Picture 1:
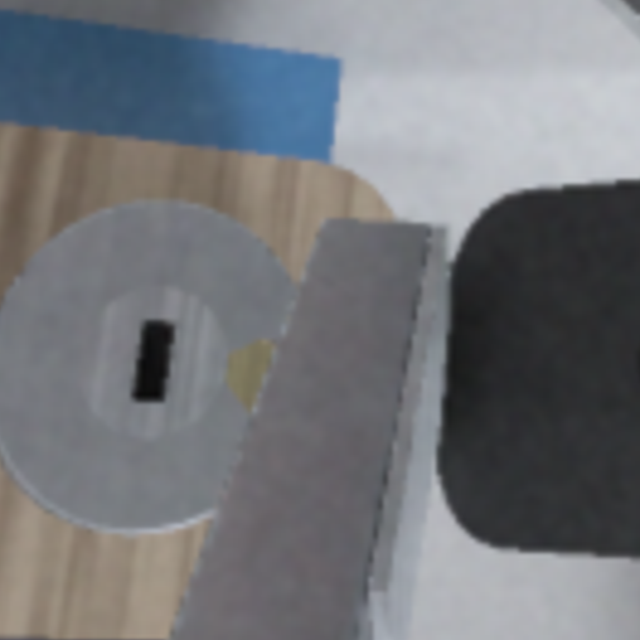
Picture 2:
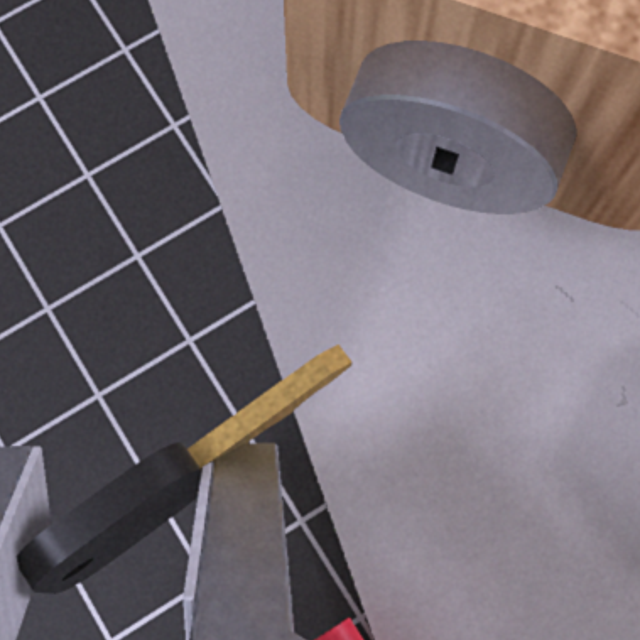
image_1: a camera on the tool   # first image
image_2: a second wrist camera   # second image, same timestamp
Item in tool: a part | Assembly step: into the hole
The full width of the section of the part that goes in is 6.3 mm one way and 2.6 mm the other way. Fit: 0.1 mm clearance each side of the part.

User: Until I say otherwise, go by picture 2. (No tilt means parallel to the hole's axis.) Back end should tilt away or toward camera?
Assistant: toward
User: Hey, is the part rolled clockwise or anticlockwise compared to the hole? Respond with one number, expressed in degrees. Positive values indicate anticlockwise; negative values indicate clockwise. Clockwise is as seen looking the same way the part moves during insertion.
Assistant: 0
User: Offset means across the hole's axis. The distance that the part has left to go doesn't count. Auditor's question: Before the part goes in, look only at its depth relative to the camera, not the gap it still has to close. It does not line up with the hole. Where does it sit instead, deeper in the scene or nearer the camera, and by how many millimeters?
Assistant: Nearer the camera, 1.9 mm
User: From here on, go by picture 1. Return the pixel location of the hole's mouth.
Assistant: [153, 360]
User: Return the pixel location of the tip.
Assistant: [240, 369]
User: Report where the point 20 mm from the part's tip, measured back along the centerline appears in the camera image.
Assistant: [457, 365]
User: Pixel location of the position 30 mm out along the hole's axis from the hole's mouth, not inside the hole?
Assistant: [215, 332]
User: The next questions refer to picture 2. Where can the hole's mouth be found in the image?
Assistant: [444, 160]
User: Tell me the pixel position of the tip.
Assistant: [345, 354]
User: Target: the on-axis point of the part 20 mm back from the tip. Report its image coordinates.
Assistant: [199, 461]
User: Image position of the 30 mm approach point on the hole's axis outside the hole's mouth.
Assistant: [356, 391]
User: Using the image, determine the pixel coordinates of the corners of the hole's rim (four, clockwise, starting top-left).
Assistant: [436, 145], [459, 153], [452, 175], [430, 167]
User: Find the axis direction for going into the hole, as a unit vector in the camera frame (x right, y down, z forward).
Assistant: [0.37, -0.90, 0.24]
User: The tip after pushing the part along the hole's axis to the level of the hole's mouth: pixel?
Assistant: [426, 146]
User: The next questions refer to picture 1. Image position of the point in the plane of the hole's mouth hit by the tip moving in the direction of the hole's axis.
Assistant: [180, 388]
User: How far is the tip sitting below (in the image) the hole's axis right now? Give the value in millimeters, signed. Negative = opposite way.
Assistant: 2.2
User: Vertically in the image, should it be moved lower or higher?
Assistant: Higher
